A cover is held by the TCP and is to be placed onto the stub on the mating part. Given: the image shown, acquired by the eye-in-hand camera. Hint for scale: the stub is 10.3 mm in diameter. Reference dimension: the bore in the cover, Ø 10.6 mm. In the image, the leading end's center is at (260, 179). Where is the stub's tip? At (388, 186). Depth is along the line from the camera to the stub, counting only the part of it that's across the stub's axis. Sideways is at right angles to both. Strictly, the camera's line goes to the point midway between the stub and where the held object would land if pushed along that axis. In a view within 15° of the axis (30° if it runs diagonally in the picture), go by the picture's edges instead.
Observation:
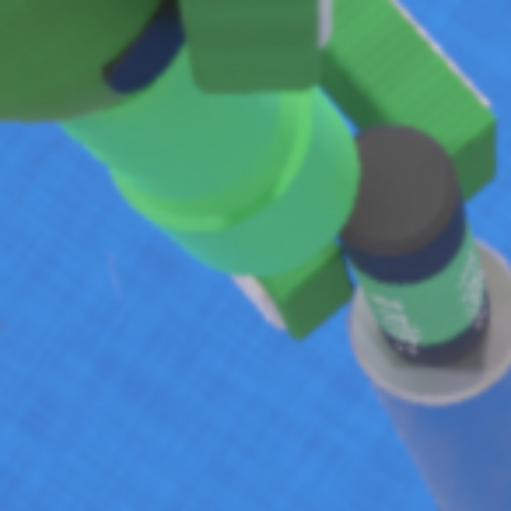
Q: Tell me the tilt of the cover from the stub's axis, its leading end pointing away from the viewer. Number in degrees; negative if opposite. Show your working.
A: Leading end at (260, 179)
30 mm back along its center line: (121, 41)
If it were straight, that would be at (186, 44)
The difference has a component of 31.8 px away from the viewer
At about 15.13 px/mm, that's 31.8 / 15.13 = 2.1 mm
Its rear end leans asin(2.1 / 30) = 4° that way, so its leading end points toward the viewer
Answer: -4
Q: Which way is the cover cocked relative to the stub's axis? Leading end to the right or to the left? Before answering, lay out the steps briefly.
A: Leading end at (260, 179)
30 mm back along its center line: (121, 41)
If it were straight, that would be at (186, 44)
The difference has a component of 58.9 px to the left
At about 16.23 px/mm, that's 58.9 / 16.23 = 3.6 mm
Its rear end leans asin(3.6 / 30) = 7° that way, so its leading end points to the right
Answer: right
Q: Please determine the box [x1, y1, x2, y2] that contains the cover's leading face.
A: [164, 82, 359, 278]
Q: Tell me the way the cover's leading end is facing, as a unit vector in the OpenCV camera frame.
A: [0.27, 0.24, 0.93]
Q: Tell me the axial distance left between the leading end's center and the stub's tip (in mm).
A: 4.2
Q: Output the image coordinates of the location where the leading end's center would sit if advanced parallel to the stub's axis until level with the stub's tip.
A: (269, 195)
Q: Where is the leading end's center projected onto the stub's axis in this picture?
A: (383, 170)
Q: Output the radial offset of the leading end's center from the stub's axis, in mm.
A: 9.0
